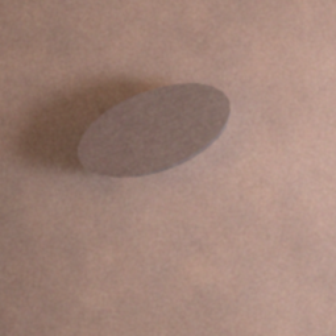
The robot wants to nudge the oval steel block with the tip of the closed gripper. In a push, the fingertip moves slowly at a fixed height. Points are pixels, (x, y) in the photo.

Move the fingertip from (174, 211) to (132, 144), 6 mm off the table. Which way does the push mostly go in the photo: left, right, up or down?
up

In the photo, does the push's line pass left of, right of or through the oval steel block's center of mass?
Left of it

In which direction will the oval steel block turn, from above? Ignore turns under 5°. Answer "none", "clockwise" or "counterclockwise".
clockwise
